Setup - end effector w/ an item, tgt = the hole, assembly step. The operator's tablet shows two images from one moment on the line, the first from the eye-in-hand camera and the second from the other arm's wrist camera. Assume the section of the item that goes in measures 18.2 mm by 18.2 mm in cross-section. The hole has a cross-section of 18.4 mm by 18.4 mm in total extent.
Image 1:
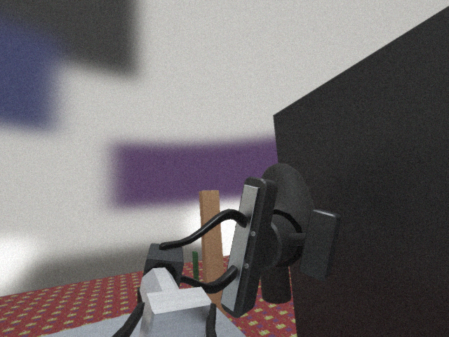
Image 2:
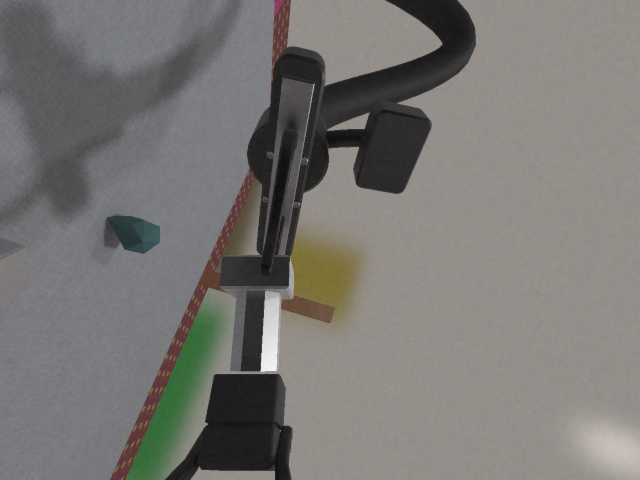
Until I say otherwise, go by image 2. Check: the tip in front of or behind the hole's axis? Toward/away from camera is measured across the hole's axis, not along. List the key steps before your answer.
Image 2: tip at (255, 370), hole at (252, 381)
Image 1: tip at (156, 282), hole at (162, 278)
Let g be the gap along the axis, d the offset away from image 2's camera, and s the offset to the right in image 2
s ≈ 0.4 mm
In image 2 it looks 4.2 mm out along the axis: 0.98 g - 0.22 d = 4.2
In image 1 it looks -3.2 mm across the axis (right is positive): -0.99 d - 0.1 s = -3.2
Solving: g = 5.0 mm, d = 3.2 mm
Final answer: Behind

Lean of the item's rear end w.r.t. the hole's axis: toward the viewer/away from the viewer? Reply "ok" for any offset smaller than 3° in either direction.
Toward

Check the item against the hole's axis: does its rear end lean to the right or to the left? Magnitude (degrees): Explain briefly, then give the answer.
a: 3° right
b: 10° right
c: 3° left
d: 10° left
Tip at (255, 370)
30 mm back along its center line: (259, 295)
If it were straight, that would be at (263, 302)
The difference has a component of 4.1 px to the left
At about 2.26 px/mm, that's 4.1 / 2.26 = 1.8 mm
Its rear end leans asin(1.8 / 30) = 3° that way, so its tip points to the right
Final answer: c

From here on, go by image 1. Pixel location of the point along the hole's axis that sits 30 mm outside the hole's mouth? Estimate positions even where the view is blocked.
(158, 309)

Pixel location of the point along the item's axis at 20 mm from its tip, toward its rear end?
(164, 302)

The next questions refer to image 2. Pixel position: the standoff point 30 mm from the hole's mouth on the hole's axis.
(261, 309)

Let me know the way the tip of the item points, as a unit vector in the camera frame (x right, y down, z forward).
[0.00, 0.94, -0.34]

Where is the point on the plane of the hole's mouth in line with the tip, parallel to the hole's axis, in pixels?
(253, 383)

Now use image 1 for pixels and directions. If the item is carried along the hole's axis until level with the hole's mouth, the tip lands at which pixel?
(156, 278)

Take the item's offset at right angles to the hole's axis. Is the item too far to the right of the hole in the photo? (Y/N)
N

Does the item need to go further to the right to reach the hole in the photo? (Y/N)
Y
